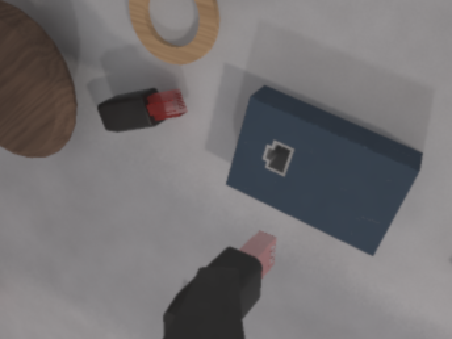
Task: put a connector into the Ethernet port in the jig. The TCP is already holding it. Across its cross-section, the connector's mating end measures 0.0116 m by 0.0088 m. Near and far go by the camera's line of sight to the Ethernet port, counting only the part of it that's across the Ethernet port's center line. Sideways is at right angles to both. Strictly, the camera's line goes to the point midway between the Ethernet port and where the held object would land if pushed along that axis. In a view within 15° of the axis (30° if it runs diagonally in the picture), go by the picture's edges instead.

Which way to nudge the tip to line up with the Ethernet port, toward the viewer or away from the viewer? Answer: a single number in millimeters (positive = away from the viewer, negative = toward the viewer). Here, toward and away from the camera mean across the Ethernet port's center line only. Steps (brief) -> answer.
Tip at (267, 247), Ethernet port at (279, 158)
Gap along the axis ≈ 42.4 mm
Pushed straight in, it lands at (304, 186)
Its miss has a component of 8.1 px away from the viewer
Scale that way ≈ 1.97 px/mm
Offset = 8.1 / 1.97 = 4.1 mm
So: -4.1
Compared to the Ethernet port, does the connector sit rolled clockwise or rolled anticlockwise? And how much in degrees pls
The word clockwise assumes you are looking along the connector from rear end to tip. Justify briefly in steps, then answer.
Across its tip, its midline runs from (256, 242) to (278, 251)
Matched to the Ethernet port, that would run from (256, 240) to (278, 254)
So it's rolled about 13° anticlockwise
So: 13° anticlockwise
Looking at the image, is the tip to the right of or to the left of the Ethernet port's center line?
Right
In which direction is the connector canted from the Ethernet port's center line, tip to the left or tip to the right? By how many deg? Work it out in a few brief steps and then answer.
Tip at (267, 247)
10 mm back along its center line: (251, 263)
If it were straight, that would be at (255, 265)
The difference has a component of 4.3 px to the left
At about 3.14 px/mm, that's 4.3 / 3.14 = 1.4 mm
Its rear end leans asin(1.4 / 10) = 8° that way, so its tip points to the right
So: 8° right
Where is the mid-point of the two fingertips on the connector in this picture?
(219, 294)
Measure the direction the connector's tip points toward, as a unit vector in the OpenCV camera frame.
[0.48, -0.32, 0.82]
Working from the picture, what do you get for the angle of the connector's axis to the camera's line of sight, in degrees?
45
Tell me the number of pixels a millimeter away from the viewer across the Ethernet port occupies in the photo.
2.0
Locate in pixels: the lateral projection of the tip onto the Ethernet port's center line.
(235, 212)
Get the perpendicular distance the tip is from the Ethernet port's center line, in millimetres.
16.0
